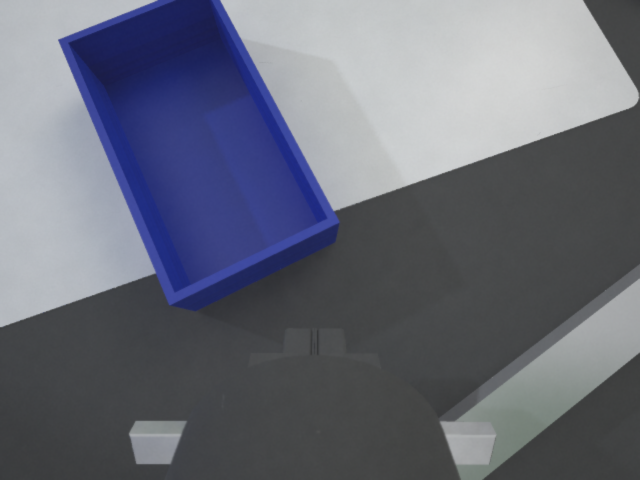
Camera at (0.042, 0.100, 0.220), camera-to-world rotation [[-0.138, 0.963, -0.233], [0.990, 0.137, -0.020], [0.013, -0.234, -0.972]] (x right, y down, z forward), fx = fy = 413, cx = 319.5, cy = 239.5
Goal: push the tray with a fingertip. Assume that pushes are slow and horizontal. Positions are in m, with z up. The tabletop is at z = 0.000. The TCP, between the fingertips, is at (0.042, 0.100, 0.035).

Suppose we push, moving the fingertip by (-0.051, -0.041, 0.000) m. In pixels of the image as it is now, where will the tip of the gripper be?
(242, 214)

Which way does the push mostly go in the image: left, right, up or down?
up

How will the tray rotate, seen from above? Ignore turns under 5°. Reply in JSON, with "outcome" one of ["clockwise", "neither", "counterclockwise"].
{"outcome": "neither"}

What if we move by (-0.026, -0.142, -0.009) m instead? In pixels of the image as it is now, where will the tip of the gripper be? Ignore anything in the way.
(27, 242)

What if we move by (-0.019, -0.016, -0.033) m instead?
(289, 298)

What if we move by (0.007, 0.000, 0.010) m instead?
(311, 357)
